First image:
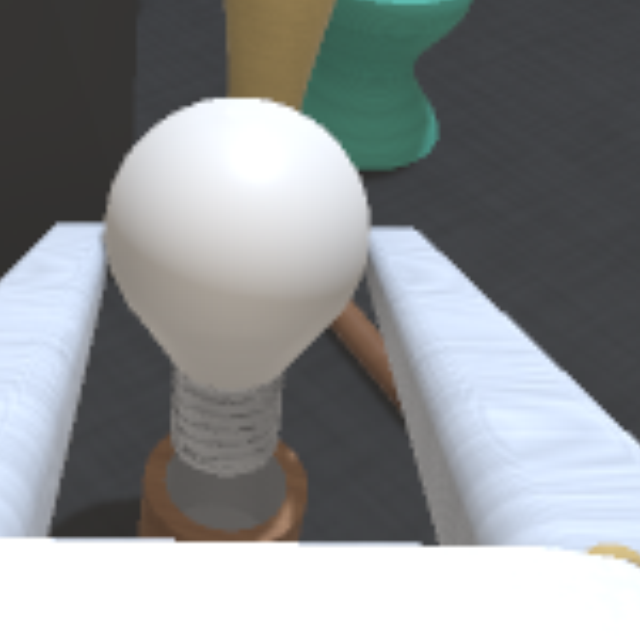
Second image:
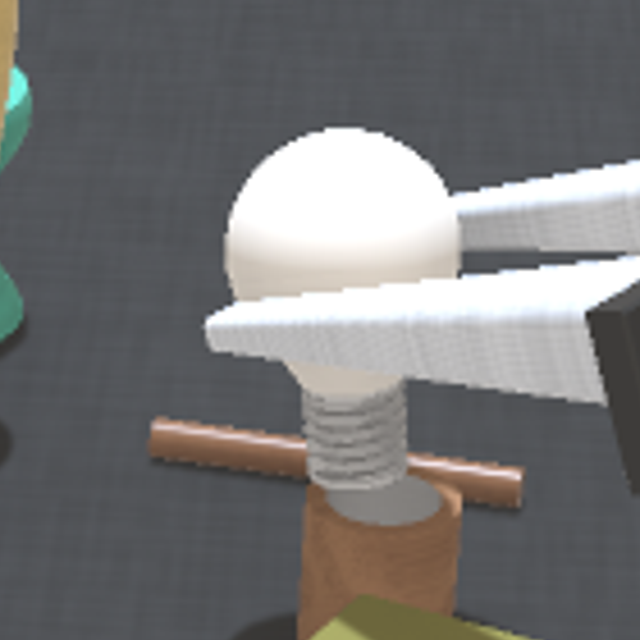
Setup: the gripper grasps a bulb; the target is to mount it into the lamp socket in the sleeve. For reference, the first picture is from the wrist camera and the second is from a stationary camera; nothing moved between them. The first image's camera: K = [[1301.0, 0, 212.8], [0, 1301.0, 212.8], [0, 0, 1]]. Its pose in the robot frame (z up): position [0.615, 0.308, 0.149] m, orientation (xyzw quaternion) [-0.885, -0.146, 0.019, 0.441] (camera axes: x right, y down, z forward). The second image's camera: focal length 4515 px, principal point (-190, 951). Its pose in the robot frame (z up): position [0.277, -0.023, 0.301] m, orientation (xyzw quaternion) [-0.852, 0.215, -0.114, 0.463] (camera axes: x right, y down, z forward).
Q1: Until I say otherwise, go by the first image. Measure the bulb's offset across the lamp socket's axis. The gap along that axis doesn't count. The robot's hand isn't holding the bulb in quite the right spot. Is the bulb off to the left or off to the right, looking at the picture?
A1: It's off to the left.
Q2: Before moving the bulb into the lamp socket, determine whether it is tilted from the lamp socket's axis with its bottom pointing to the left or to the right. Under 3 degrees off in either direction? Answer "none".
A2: right
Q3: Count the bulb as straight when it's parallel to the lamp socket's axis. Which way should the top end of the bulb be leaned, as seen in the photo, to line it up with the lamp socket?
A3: Right
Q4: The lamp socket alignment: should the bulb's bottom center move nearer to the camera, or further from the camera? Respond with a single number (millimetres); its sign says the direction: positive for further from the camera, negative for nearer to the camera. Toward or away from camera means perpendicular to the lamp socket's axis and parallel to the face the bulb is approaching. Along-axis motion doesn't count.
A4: -4
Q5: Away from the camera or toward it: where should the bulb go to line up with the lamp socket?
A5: Toward it
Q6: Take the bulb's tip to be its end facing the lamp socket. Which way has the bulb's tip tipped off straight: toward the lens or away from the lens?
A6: Toward the lens, by 7°.
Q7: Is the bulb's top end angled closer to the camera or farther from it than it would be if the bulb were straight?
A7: It's angled farther from the camera.
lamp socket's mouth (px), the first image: (226, 481)
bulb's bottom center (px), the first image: (223, 441)
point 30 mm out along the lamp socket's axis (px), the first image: (252, 305)
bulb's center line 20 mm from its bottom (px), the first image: (231, 313)
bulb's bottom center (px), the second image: (358, 470)
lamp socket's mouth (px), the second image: (384, 498)
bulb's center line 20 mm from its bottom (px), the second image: (348, 332)
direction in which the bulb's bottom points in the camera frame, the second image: [0.12, 0.86, 0.50]
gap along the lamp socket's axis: 3 mm
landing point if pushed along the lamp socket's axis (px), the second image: (357, 489)
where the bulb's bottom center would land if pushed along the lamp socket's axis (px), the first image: (221, 455)
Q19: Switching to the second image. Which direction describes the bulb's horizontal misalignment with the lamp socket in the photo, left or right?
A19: Left
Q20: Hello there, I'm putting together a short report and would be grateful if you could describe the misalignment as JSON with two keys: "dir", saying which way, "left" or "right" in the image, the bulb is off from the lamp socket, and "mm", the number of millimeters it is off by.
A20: {"dir": "left", "mm": 4}
